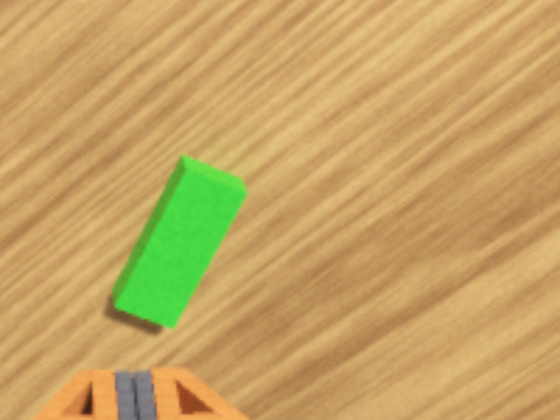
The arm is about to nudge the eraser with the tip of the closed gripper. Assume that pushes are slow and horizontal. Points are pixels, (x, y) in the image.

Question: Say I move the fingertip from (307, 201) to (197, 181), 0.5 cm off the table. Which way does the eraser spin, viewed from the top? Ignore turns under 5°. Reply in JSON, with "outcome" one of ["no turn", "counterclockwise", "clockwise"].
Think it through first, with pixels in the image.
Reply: In the image, it goes mostly left.
The center of mass is at (177, 243).
The push's line passes above the center of mass.
Pushing left, above the center of mass, turns it counterclockwise.
Answer: {"outcome": "counterclockwise"}
